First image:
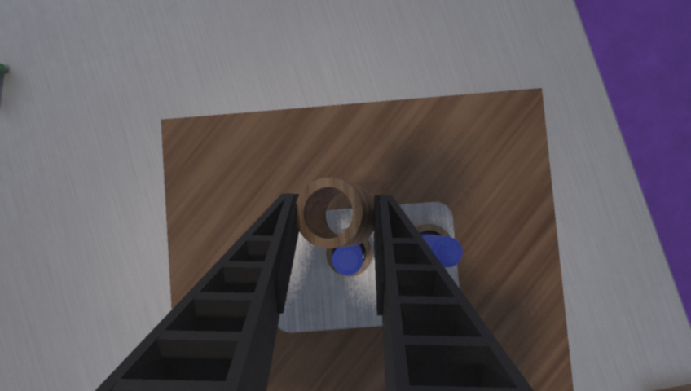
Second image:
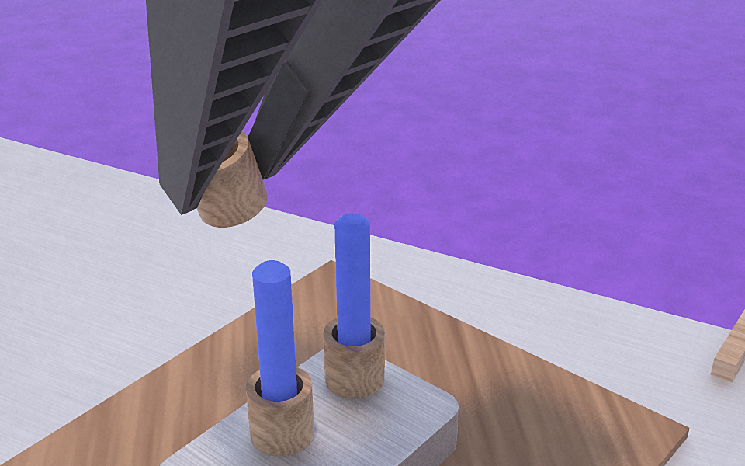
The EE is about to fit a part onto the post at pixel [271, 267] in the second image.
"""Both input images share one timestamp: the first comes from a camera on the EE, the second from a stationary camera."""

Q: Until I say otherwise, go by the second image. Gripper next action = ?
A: Tilt the part's tail end 13° right and 9° away from the camera, pivoting on its leading end. Shift the part 9.9 mm right and 13.5 mm towards the camera. Then push it straight on.

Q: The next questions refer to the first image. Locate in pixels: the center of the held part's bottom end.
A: (347, 214)

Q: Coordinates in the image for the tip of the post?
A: (347, 260)

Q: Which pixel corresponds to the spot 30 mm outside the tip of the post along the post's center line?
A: (345, 266)

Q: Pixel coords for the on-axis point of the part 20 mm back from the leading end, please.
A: (329, 212)

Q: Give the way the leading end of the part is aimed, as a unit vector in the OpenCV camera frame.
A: [0.29, 0.07, 0.96]

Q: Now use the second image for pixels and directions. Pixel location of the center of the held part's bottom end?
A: (233, 204)

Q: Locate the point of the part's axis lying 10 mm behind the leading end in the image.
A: (224, 179)

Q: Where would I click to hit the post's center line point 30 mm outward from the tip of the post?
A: (265, 180)

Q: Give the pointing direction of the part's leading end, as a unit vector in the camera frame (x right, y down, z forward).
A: [0.20, 0.73, 0.66]

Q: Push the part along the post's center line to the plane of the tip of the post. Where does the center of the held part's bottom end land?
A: (237, 246)

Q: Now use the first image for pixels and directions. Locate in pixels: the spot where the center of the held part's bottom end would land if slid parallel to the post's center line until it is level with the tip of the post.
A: (348, 215)
